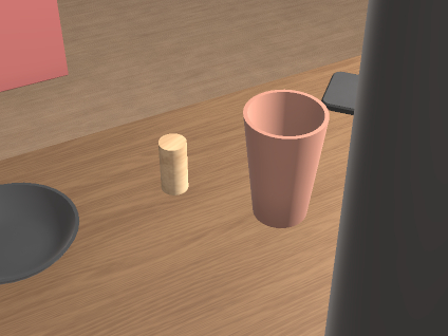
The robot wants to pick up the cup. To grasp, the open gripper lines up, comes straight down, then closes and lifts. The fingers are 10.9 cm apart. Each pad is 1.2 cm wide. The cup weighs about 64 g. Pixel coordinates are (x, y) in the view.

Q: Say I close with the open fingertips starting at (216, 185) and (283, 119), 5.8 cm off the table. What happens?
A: It slips out as the fingers close.
